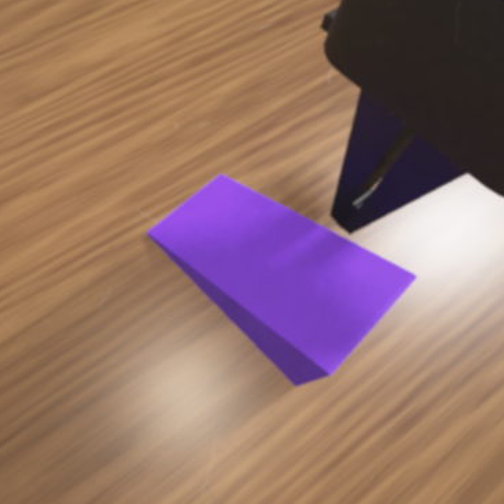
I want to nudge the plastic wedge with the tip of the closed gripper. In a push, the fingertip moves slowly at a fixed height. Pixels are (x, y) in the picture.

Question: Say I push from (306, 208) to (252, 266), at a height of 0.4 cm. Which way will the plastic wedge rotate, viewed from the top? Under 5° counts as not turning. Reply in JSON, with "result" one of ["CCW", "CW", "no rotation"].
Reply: {"result": "CCW"}
